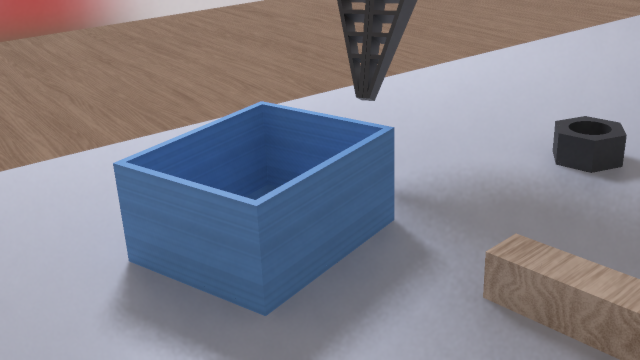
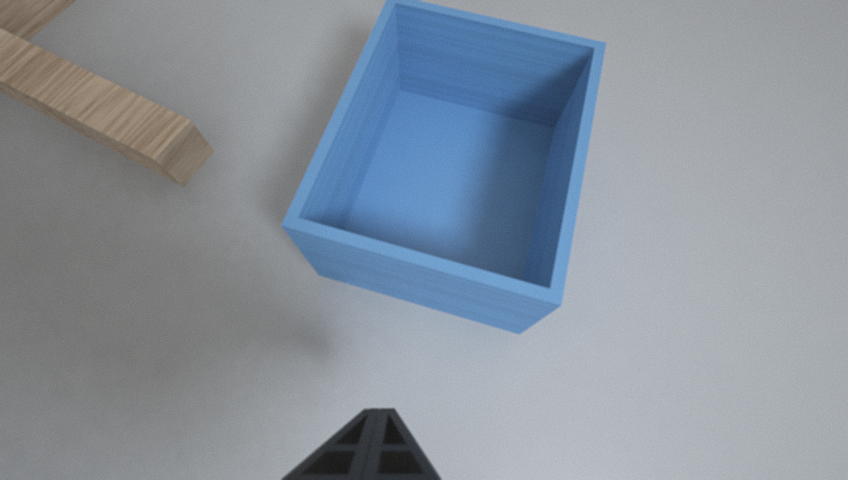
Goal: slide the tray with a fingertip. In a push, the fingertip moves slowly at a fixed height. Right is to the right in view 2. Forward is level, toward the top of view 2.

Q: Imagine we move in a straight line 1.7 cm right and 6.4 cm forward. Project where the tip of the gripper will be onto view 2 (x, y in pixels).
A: (439, 214)

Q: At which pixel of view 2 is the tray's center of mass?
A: (453, 172)

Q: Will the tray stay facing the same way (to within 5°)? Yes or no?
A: Yes

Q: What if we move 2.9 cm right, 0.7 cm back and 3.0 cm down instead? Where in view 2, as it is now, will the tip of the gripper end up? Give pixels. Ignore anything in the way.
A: (473, 447)

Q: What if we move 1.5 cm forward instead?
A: (381, 370)

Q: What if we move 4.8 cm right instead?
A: (558, 429)

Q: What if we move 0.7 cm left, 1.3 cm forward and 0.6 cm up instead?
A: (354, 377)

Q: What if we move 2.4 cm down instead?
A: (386, 424)

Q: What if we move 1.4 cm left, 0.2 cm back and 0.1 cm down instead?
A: (328, 436)
